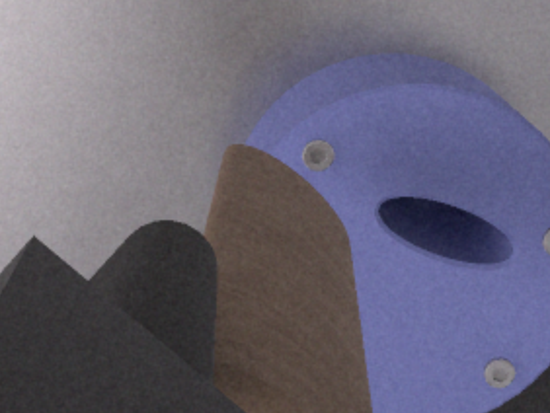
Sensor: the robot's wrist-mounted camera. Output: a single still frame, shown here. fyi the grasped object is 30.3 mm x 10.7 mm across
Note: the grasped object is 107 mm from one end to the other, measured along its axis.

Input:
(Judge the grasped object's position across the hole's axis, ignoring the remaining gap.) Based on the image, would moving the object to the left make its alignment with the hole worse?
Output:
Yes

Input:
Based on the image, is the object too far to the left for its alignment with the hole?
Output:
Yes

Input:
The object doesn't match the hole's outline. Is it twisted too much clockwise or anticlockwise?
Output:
clockwise

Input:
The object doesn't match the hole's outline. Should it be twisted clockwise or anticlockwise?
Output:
anticlockwise

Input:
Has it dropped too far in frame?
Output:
No

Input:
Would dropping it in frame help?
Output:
Yes

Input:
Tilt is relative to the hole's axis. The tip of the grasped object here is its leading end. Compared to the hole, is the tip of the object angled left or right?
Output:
Right.
